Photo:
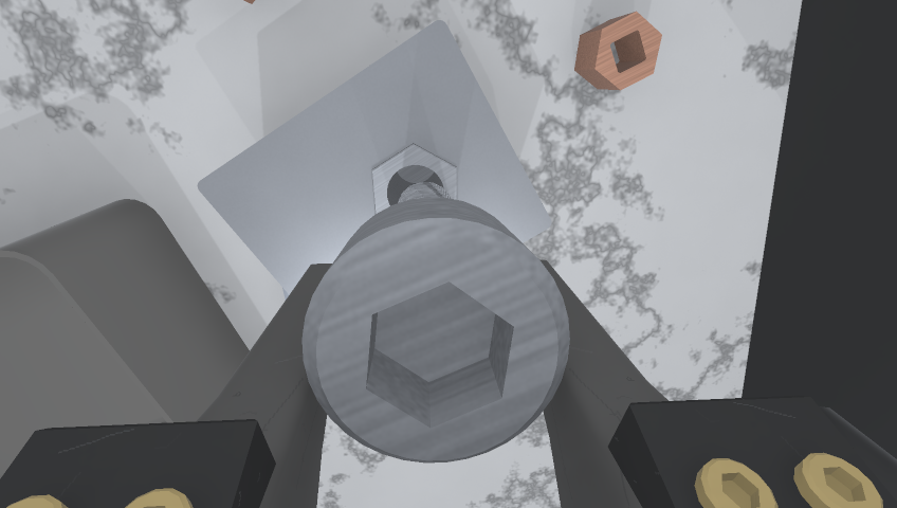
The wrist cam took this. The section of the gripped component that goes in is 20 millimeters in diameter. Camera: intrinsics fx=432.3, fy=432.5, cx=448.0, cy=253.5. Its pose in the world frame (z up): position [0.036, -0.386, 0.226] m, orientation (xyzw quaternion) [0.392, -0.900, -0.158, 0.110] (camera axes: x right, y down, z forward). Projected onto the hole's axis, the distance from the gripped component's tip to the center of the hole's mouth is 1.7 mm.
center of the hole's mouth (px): [415, 193]
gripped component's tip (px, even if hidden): [425, 208]
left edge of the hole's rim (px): [386, 194]
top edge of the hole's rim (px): [414, 165]
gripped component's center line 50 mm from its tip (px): [428, 239]
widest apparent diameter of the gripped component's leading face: 51 px
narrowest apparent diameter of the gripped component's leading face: 50 px
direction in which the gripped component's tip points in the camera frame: [-0.07, -0.25, 0.97]
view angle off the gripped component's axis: 9°
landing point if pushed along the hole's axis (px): [425, 207]
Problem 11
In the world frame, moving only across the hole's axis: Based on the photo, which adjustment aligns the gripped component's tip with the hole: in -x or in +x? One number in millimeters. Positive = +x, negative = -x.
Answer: 6.0
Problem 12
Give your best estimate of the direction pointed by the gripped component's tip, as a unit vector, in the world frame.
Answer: [-0.10, 0.08, -0.99]
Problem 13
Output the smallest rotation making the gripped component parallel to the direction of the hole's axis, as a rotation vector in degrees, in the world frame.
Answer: [-5, -6, 0]
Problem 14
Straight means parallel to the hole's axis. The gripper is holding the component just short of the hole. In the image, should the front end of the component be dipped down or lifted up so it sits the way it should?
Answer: up
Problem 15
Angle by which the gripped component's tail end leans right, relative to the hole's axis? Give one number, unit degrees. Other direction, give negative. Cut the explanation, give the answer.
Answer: 0
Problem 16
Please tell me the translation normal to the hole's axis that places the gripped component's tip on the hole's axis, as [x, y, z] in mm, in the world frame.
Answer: [6.0, -1.1, 0.0]
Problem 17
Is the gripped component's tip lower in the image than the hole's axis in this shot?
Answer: yes
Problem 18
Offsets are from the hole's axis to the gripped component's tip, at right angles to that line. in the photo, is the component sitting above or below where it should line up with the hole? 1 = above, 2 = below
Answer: 2
